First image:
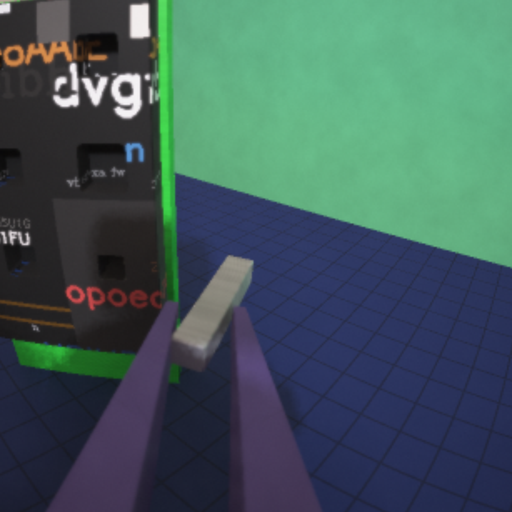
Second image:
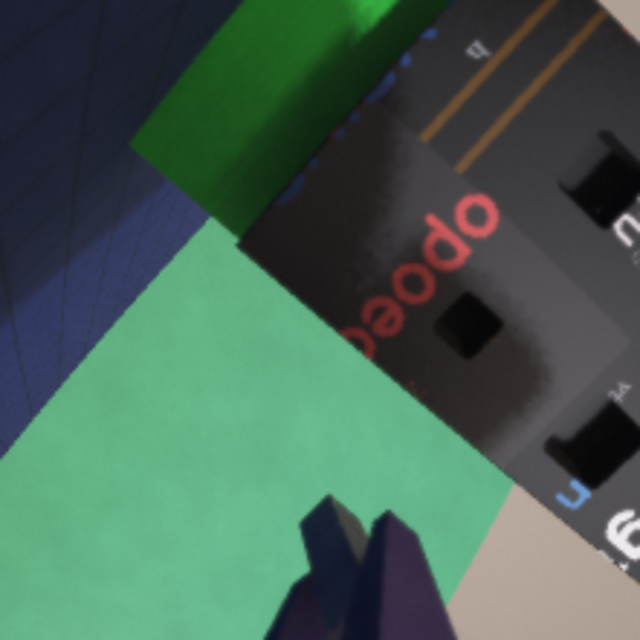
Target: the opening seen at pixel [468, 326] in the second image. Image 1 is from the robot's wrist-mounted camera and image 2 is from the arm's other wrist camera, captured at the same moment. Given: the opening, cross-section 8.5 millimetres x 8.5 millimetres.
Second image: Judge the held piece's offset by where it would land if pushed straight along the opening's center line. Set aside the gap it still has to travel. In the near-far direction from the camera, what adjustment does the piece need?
Move it nearer the camera.
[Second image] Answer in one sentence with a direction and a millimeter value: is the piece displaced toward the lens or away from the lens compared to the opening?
It is displaced 31 mm away from the lens.
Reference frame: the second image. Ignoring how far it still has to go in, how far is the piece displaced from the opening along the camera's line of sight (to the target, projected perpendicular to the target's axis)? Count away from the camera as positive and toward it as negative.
+31 mm
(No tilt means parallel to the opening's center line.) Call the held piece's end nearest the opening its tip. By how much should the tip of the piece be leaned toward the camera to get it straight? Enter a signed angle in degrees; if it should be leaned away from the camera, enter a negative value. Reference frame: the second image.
13°
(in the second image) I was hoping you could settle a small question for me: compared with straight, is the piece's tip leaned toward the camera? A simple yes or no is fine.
No
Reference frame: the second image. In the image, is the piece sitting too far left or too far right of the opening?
Left
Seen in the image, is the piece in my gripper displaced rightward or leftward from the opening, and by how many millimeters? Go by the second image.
Leftward, 23 mm
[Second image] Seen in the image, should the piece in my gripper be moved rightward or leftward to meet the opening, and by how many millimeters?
Rightward, 23 mm
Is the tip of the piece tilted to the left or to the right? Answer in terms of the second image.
The tip is tilted to the left.
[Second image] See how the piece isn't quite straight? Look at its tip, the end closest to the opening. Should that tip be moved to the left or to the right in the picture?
Right
